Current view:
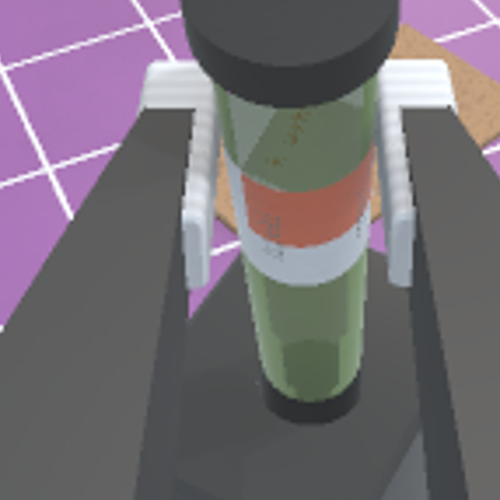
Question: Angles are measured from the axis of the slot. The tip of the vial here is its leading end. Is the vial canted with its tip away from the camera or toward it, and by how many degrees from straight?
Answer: Tip away from the camera, 19.2°
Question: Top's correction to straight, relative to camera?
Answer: 19.2° away from the camera.
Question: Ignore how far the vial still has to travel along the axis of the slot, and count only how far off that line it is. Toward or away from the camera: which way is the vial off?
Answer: Toward the camera
